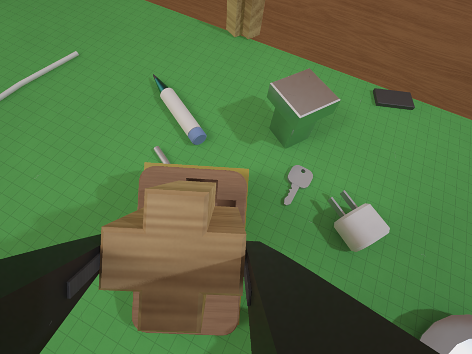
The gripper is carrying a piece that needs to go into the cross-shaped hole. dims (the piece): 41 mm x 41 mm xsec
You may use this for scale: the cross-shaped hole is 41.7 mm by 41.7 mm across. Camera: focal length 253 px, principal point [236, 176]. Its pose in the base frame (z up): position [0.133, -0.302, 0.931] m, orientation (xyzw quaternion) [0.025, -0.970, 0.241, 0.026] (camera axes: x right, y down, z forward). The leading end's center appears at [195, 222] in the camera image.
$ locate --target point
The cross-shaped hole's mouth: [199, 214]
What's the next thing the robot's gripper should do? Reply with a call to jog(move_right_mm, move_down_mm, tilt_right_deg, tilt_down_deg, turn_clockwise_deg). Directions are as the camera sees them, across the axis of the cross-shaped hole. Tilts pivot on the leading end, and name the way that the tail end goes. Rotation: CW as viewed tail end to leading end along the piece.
jog(-0.2, 0.0, 0, 0, 0)
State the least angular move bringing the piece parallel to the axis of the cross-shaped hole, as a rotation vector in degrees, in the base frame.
[0, 0, 0]
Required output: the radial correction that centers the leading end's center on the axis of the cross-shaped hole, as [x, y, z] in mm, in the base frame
[0.2, 0.0, 0.0]
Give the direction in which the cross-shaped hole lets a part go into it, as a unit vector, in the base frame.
[0.00, -0.49, -0.87]
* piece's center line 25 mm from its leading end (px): [187, 236]
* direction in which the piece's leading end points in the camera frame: [-0.04, -0.03, 1.00]
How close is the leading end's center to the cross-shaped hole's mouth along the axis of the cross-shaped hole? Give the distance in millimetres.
Can't tell exactly from nearly end-on: about 12 to 28 mm. A side view would help.
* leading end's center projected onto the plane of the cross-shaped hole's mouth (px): [200, 214]
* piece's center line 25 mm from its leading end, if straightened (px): [187, 236]
